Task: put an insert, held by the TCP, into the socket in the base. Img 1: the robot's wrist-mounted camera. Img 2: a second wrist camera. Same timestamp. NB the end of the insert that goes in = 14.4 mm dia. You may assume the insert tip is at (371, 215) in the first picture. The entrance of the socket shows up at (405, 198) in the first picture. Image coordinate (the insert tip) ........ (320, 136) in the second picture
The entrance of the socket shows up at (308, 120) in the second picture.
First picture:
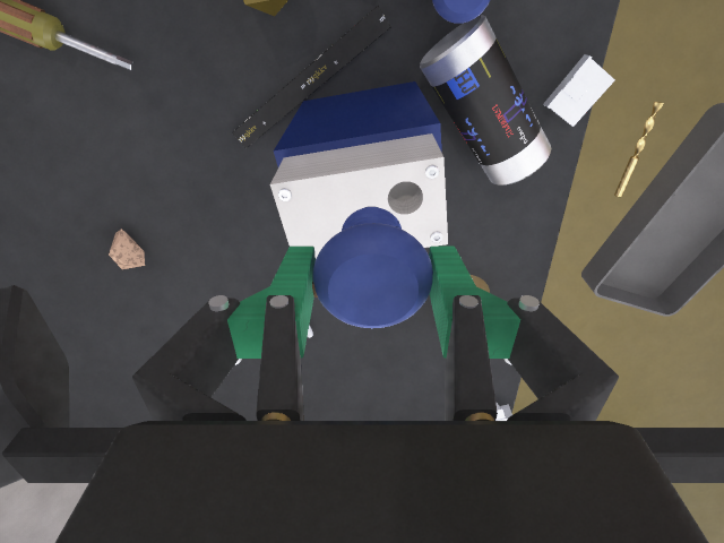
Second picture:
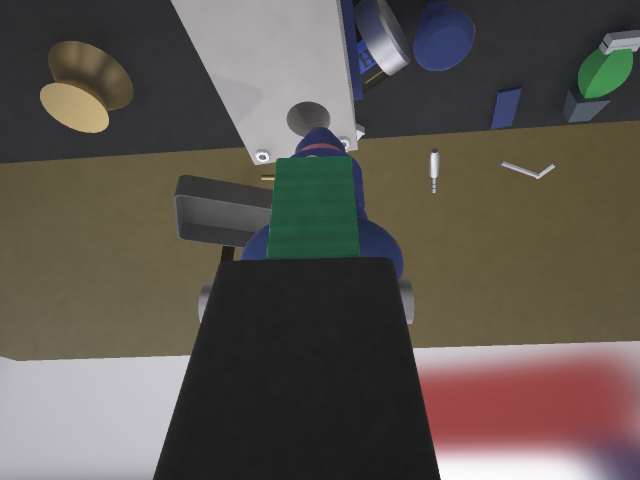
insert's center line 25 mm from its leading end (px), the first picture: (372, 247)
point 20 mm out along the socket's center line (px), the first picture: (409, 218)
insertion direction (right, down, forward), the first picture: [0.00, -0.57, 0.82]
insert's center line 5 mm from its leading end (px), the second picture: (320, 148)
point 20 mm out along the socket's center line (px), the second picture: (308, 159)
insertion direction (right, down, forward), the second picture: [-0.01, -0.85, 0.52]
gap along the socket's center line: 27 mm
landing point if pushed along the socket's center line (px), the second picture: (319, 80)
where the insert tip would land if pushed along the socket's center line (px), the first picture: (370, 188)
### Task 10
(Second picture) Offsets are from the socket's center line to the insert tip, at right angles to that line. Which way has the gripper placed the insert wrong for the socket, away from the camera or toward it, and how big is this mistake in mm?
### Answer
Toward the camera, 16 mm.
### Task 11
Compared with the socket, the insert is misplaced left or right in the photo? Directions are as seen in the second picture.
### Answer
Right
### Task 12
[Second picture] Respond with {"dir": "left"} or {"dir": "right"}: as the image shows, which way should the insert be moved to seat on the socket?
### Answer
{"dir": "left"}
